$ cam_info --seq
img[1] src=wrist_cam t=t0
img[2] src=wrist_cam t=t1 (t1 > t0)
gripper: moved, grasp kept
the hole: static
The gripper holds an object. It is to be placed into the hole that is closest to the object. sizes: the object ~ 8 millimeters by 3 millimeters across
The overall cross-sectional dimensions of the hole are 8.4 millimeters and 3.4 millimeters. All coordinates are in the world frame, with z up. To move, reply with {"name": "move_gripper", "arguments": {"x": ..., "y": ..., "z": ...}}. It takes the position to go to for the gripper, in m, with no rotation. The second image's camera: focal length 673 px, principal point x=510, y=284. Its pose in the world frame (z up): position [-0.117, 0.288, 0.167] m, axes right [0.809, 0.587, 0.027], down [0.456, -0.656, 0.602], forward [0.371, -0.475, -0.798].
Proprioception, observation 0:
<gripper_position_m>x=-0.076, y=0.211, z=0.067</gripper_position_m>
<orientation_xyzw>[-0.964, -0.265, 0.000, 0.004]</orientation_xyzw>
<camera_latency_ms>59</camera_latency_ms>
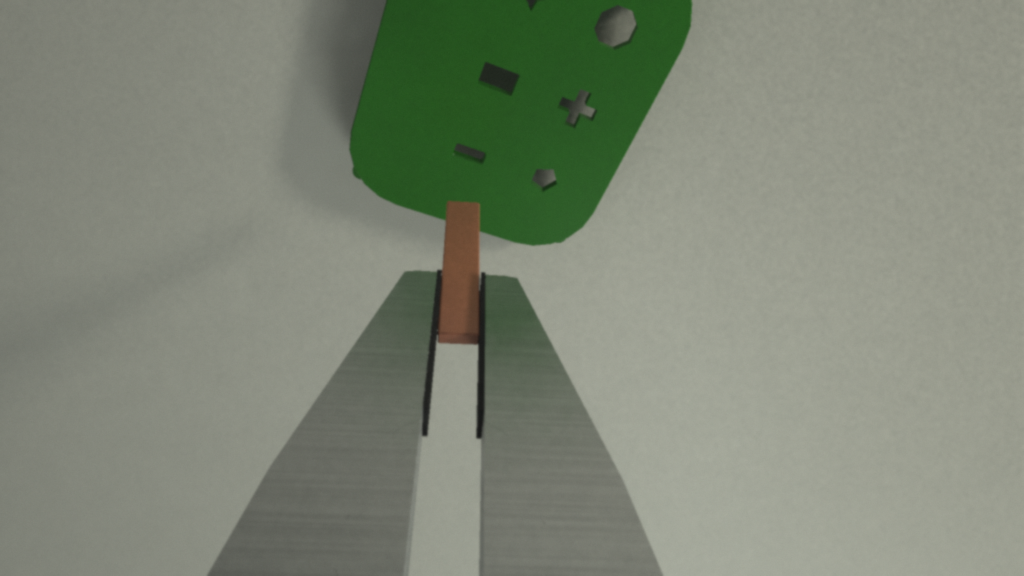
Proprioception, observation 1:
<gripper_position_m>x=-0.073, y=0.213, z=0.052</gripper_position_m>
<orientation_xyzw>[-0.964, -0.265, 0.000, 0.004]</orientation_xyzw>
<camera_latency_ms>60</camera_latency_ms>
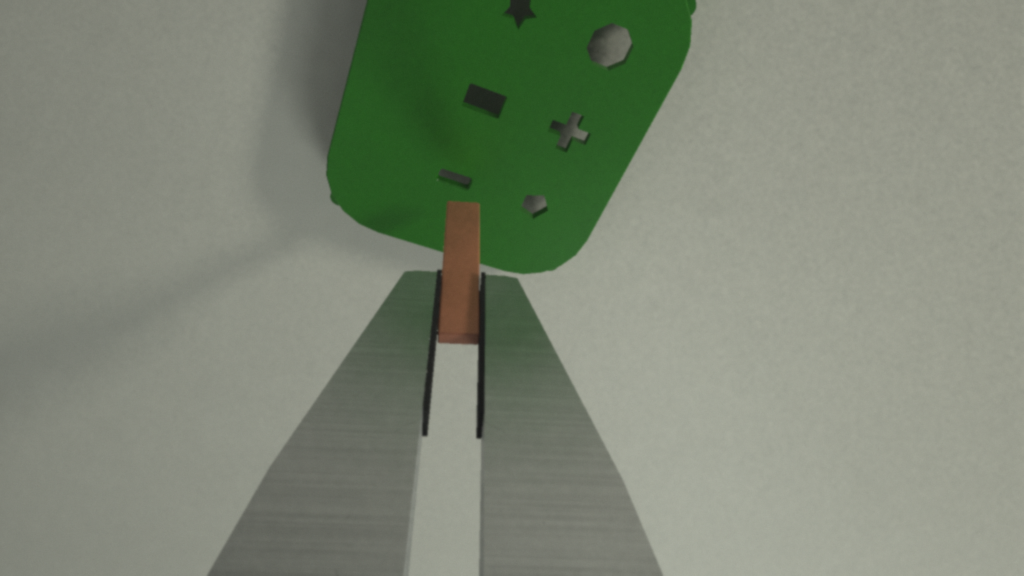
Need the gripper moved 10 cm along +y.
{"name": "move_gripper", "arguments": {"x": -0.073, "y": 0.313, "z": 0.052}}

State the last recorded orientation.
[-0.964, -0.265, 0.000, 0.004]
